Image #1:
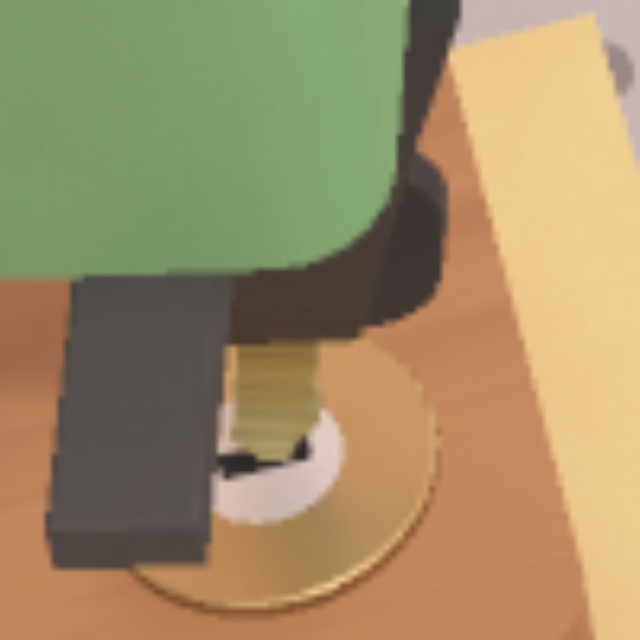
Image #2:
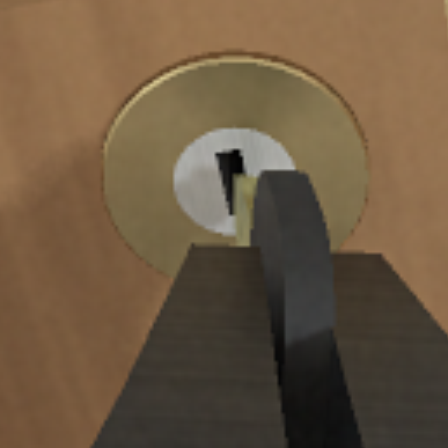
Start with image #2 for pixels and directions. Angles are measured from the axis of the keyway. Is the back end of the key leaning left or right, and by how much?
Right, 4°
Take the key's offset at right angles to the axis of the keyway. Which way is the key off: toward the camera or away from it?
Toward the camera, 1.3 mm.
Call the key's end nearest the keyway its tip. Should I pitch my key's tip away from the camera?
No.
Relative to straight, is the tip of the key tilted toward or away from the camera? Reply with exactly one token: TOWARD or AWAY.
AWAY
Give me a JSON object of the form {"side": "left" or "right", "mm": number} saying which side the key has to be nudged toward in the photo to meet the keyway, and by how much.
{"side": "left", "mm": 1.2}
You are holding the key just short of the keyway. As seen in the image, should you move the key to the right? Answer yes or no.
No
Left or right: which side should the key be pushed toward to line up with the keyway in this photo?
left
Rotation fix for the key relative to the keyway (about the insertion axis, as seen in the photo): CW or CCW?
CCW
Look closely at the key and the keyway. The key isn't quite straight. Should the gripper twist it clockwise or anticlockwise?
anticlockwise
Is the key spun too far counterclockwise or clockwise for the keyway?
Clockwise
